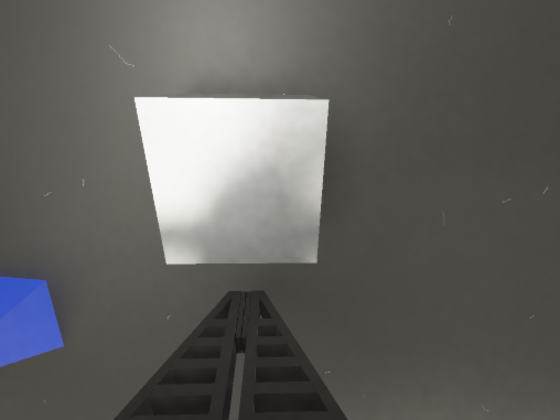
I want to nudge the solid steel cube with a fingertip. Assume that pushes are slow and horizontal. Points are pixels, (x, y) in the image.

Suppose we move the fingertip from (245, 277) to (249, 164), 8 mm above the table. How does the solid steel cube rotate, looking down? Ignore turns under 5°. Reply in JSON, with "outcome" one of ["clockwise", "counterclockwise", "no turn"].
{"outcome": "no turn"}
